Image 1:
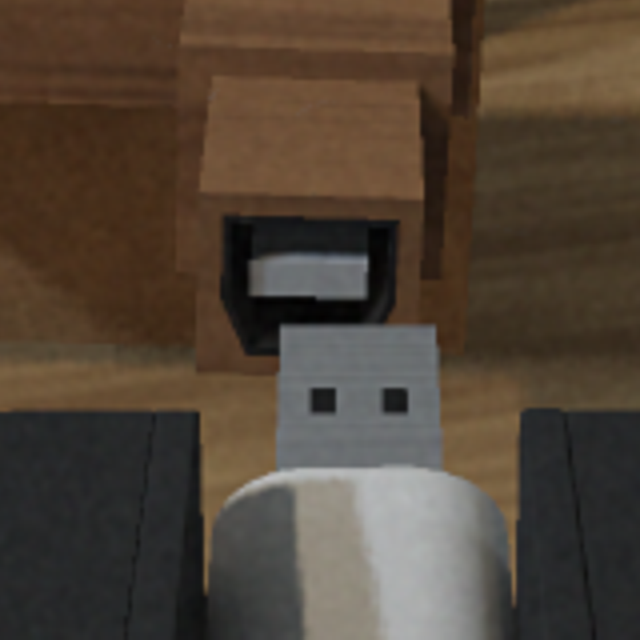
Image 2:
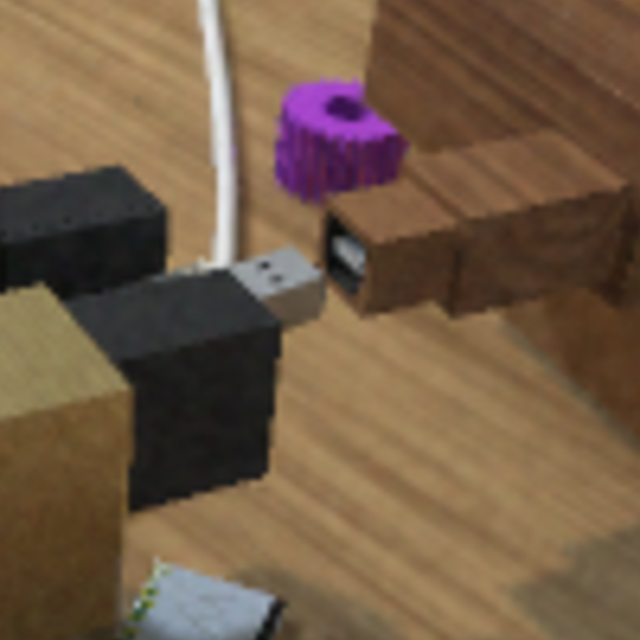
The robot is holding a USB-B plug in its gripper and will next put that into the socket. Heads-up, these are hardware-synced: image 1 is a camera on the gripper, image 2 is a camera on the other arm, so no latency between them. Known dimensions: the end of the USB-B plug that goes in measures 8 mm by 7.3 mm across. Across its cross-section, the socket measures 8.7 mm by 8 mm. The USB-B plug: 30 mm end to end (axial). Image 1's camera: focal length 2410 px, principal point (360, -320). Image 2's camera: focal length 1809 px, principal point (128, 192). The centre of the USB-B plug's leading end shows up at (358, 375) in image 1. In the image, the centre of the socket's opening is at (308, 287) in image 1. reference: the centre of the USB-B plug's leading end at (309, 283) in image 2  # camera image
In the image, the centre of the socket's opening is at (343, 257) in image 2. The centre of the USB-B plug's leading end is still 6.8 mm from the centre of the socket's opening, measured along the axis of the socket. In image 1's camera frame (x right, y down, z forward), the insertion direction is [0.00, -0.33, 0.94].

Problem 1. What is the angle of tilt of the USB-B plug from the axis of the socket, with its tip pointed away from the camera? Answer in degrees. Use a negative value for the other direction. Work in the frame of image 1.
-8
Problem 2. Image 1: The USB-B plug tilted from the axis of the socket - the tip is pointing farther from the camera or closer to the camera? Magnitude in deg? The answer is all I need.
8 deg closer
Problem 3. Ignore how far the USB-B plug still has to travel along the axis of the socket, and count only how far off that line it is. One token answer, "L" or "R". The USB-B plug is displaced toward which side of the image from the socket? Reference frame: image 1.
R
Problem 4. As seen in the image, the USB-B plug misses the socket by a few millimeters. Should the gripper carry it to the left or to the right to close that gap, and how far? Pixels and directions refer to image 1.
To the left, 2.8 mm
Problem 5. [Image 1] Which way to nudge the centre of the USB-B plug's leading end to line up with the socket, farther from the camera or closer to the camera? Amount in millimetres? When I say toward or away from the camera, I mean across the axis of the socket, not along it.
0.9 mm closer
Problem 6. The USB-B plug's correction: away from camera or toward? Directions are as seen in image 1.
Toward the camera.
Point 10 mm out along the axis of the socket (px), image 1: (304, 399)
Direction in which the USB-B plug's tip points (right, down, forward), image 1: [-0.01, -0.45, 0.89]
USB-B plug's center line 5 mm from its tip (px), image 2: (275, 295)
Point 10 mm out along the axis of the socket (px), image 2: (277, 271)
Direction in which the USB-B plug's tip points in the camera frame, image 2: [0.89, -0.29, 0.35]
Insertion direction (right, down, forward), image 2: [0.90, -0.17, 0.41]
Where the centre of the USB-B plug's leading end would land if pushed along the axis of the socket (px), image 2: (354, 273)
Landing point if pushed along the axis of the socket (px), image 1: (358, 301)
